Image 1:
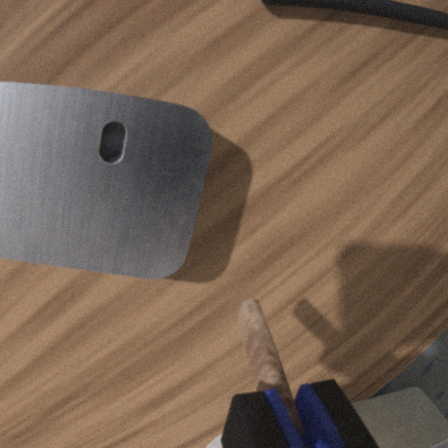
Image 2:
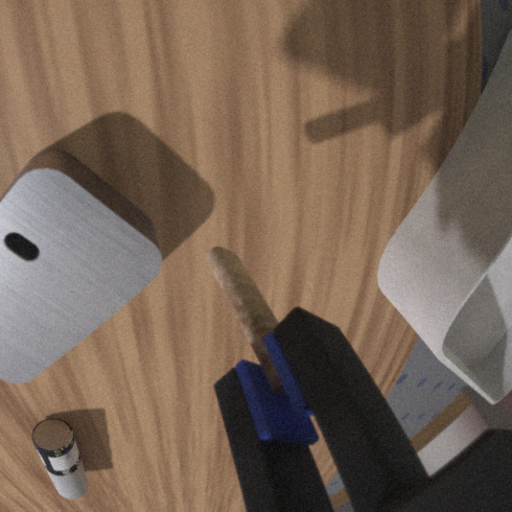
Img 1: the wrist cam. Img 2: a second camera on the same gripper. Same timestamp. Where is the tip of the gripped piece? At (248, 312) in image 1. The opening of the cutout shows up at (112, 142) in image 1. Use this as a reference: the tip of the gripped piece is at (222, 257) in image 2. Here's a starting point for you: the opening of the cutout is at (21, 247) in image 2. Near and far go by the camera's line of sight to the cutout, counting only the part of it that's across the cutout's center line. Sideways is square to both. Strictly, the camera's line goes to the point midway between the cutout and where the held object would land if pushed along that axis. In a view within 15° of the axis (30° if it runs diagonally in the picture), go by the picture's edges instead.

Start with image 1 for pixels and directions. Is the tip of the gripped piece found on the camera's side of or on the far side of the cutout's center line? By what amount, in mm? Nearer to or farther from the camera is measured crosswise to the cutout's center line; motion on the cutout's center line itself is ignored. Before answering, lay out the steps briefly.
Image 1: tip at (248, 312), cutout at (112, 142)
Image 2: tip at (222, 257), cutout at (21, 247)
Let g be the gap along the axis, d the offset away from image 1's camera, and s the offset to the right in image 1
s ≈ 7.0 mm
In image 1 it looks 28.1 mm out along the axis: 0.07 g + 0.73 d - 0.68 s = 28.1
In image 2 it looks -10.9 mm out along the axis: 0.56 g - 0.33 d - 0.76 s = -10.9
Solving: g = 15.7 mm, d = 43.5 mm
Final answer: far side, 43.5 mm
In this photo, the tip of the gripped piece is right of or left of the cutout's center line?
right
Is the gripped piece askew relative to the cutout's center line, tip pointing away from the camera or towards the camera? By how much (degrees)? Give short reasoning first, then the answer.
If it were straight, the gripped piece would be seen about 39° from end-on
It's seen about 47° from end-on
Its rear end leans 47 - 39 = 8° away from the camera, so its tip points towards the camera
Final answer: towards, 8°
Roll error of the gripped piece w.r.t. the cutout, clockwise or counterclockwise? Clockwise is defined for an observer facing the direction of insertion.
counterclockwise
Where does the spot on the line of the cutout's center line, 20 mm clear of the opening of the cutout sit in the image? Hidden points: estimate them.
(110, 150)
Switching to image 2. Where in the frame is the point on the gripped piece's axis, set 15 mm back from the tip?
(253, 312)
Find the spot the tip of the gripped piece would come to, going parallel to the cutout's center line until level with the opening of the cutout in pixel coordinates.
(203, 220)
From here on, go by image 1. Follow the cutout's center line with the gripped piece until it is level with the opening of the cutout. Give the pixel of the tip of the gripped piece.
(227, 279)
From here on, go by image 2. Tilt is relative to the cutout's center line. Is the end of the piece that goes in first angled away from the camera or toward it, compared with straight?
toward
